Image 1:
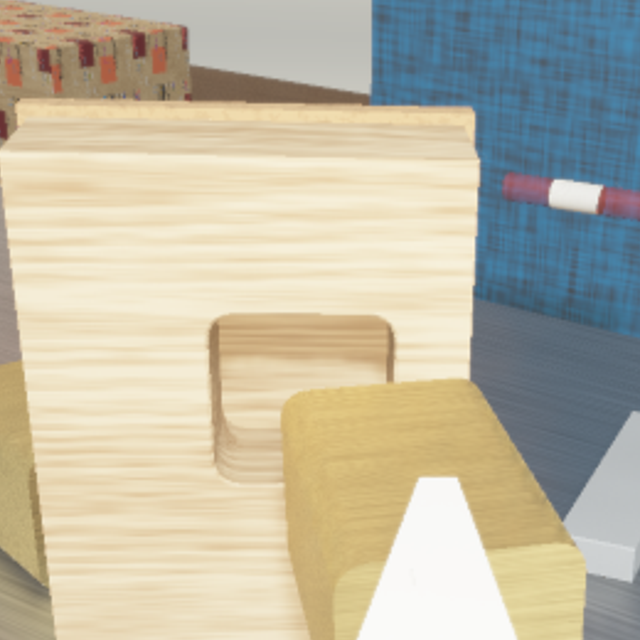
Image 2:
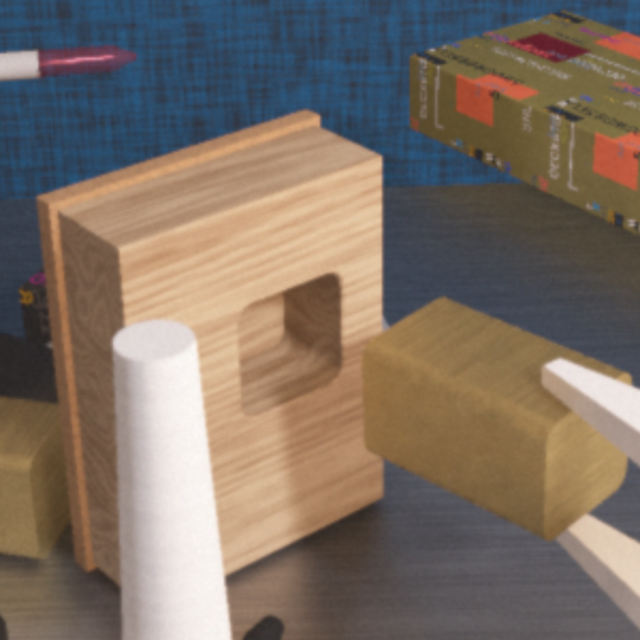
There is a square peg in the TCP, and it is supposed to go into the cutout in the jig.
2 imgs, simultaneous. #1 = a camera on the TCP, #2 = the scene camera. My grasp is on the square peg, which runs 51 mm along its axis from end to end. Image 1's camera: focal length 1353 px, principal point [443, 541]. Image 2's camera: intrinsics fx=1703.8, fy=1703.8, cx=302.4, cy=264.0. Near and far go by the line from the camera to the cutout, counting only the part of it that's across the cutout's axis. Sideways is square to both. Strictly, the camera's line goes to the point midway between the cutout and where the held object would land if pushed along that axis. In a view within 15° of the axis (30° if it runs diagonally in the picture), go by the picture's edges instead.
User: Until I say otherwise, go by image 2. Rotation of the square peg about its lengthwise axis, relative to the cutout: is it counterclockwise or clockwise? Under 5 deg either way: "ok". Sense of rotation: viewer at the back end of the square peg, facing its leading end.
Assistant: ok

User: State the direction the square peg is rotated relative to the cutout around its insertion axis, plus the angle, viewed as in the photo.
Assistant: counterclockwise, 2°

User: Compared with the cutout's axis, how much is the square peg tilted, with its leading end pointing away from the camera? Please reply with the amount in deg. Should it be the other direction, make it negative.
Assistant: -6

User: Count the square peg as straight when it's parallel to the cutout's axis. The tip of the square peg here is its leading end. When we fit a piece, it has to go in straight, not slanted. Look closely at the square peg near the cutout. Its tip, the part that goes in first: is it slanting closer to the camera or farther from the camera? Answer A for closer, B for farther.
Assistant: A

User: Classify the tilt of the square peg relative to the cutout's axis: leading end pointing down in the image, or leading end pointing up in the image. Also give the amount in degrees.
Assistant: Down, 5 deg

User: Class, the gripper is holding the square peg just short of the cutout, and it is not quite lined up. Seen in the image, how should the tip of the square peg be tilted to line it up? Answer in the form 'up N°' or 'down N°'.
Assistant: up 5°

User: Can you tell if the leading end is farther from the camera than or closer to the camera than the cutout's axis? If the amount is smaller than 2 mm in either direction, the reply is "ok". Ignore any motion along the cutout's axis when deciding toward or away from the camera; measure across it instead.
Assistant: Farther
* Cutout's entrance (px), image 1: [302, 403]
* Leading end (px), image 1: [383, 476]
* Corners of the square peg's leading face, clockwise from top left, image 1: [278, 392], [482, 375], [478, 551], [289, 572]
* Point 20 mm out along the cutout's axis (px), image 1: [301, 453]
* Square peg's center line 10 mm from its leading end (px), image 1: [396, 506]
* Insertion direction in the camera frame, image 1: [-0.08, -0.49, 0.87]
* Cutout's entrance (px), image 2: [292, 345]
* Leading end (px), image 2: [407, 374]
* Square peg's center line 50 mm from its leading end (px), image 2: [586, 456]
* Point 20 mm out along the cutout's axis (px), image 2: [346, 378]
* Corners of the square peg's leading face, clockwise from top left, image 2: [361, 344], [449, 291], [449, 401], [364, 457]
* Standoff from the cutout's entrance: 26.9 mm
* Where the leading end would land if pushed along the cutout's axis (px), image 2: [333, 330]
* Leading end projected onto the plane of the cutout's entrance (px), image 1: [376, 405]

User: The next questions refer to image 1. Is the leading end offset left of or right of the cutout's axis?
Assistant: Right

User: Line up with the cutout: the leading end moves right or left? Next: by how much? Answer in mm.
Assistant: Left, 12.4 mm

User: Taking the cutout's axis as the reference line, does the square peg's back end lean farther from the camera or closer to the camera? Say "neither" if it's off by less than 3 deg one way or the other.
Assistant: neither
